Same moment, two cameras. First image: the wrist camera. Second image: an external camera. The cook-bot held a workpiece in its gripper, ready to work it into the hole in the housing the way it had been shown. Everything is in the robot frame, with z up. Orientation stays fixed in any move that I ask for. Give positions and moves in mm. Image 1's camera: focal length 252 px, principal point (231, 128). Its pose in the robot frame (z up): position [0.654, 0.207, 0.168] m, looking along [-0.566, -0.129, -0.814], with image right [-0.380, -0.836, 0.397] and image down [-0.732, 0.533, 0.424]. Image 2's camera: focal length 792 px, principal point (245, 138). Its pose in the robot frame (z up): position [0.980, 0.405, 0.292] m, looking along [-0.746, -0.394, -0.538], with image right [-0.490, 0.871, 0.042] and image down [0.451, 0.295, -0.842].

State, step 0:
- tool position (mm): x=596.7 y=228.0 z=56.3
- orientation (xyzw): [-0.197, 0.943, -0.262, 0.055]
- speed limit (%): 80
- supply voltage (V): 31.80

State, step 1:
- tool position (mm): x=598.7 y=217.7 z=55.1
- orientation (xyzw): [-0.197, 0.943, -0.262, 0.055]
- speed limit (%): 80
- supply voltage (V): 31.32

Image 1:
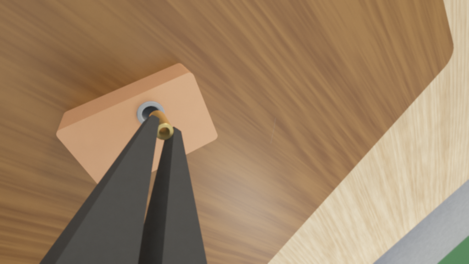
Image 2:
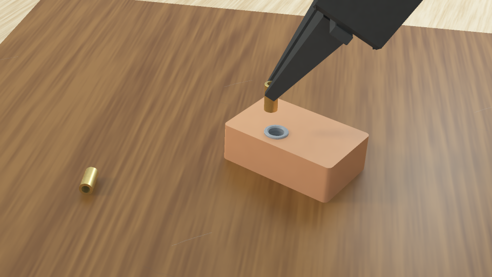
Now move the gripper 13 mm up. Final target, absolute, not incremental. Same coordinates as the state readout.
x=598.7 y=217.7 z=68.1

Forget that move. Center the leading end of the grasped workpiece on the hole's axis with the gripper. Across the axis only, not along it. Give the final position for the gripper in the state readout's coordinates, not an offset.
x=595.2 y=221.0 z=55.1

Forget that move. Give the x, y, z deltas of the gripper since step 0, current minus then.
x=2.0 y=-10.3 z=-1.2
